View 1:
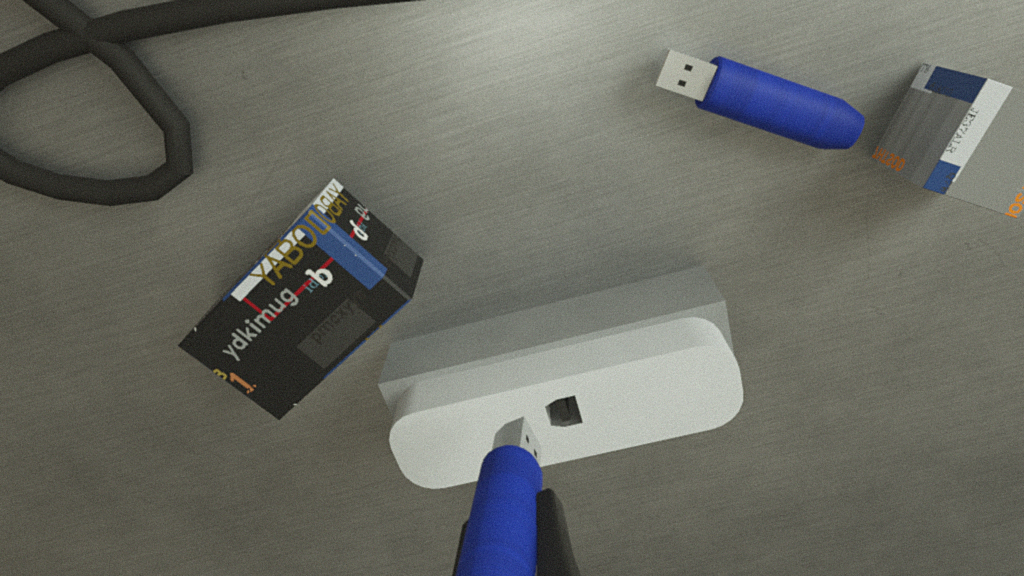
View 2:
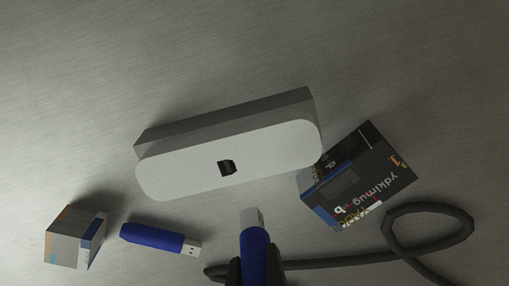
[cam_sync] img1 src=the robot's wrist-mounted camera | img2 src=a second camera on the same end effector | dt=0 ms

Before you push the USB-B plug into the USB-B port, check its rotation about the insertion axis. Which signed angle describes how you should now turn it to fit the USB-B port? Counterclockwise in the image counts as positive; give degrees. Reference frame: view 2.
-12°
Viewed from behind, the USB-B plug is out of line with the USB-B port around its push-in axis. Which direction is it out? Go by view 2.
Counterclockwise
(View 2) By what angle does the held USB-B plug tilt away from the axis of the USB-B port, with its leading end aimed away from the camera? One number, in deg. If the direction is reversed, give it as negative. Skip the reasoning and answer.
-7
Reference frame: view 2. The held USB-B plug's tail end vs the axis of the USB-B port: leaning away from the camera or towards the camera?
Away
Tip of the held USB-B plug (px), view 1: (517, 437)
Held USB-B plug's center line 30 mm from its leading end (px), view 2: (259, 278)
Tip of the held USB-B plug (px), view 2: (251, 213)
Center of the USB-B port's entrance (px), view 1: (563, 412)
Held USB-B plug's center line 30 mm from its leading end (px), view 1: (502, 535)
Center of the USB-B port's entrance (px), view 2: (227, 167)
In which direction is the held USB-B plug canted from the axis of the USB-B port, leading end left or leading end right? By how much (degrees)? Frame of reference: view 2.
Left, 6°
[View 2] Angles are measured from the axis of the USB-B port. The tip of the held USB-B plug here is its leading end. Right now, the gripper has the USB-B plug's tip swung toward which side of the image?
Left
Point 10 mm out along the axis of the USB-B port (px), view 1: (566, 439)
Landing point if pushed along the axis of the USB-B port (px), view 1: (516, 379)
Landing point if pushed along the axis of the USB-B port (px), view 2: (252, 185)
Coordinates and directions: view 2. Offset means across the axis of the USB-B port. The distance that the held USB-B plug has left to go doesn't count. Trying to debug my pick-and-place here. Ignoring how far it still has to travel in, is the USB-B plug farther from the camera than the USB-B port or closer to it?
Farther
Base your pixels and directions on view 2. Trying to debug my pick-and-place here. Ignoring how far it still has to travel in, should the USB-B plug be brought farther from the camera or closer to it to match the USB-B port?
Closer
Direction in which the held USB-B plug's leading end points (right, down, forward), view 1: [0.09, -0.32, 0.94]
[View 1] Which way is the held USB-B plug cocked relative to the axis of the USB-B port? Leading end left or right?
Right
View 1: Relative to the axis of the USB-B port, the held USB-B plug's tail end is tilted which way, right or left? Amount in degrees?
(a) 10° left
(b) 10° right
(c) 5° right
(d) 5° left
d
